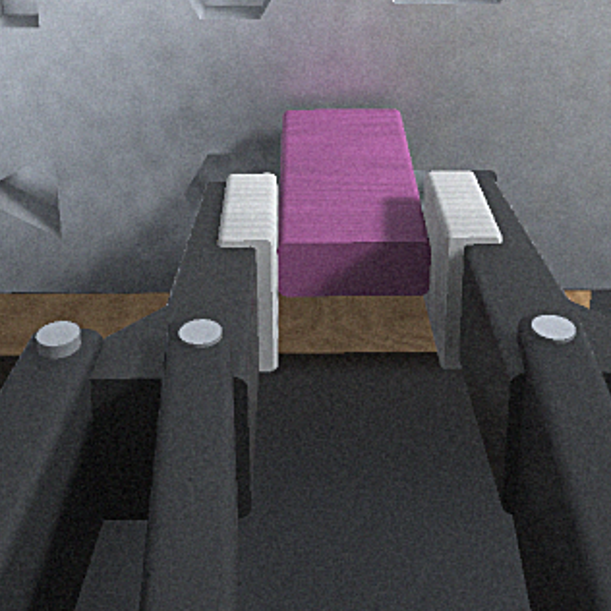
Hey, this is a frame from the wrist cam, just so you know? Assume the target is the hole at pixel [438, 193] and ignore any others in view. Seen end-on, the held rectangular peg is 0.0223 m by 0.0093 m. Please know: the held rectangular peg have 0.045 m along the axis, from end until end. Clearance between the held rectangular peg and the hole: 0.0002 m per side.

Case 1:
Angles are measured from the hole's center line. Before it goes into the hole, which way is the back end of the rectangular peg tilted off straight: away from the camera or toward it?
The back end is tilted 4° away from the camera.
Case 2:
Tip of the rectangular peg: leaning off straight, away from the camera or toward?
Toward
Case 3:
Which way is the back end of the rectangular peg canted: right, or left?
It's canted left.
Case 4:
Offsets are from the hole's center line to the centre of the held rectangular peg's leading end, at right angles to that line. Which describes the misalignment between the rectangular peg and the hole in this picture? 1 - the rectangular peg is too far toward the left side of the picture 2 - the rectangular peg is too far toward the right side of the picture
1
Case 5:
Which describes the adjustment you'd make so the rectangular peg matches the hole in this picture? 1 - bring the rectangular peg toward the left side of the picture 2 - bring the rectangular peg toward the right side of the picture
2
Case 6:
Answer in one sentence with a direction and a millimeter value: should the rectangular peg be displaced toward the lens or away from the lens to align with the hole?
It should be displaced 19 mm away from the lens.
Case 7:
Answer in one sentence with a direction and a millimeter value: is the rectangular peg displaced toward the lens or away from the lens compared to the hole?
It is displaced 19 mm toward the lens.
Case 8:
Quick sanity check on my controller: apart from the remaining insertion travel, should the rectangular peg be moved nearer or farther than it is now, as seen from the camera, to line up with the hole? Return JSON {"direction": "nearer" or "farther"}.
{"direction": "farther"}
